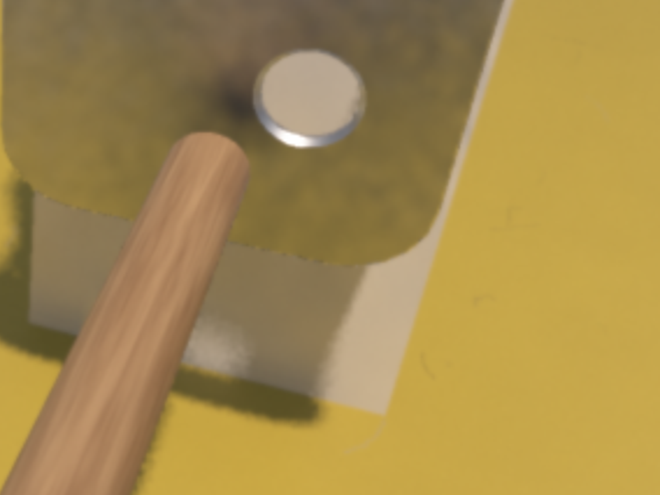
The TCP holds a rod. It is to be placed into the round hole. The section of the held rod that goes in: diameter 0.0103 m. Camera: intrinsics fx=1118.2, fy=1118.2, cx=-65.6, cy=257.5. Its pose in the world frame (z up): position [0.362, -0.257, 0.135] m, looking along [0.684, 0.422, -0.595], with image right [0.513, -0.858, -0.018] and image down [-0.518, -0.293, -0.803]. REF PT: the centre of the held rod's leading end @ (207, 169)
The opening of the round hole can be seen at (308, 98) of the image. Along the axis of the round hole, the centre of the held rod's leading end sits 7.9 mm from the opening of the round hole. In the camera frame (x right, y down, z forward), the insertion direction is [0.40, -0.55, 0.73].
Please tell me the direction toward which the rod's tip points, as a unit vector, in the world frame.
[0.99, 0.13, 0.00]

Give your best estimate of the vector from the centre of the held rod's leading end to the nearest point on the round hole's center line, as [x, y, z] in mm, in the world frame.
[1.2, -9.4, 7.7]

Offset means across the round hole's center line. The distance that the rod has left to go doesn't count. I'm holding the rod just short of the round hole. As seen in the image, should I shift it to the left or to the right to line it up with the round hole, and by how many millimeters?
To the right, 8.0 mm

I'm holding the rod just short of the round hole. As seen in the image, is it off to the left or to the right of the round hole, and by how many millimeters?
To the left, 8.0 mm

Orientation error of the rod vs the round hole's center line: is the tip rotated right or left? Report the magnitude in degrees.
0 degrees

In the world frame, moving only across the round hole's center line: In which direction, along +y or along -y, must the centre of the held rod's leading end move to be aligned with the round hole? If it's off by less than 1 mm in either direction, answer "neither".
-y

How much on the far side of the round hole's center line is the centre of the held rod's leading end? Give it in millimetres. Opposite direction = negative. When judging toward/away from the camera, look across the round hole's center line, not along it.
9.3
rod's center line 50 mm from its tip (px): (87, 443)
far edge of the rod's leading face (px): (195, 201)
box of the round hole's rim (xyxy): [259, 54, 358, 140]
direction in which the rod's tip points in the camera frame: [0.40, -0.55, 0.73]
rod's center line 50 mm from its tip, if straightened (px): (84, 442)
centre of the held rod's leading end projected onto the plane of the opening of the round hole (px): (221, 139)
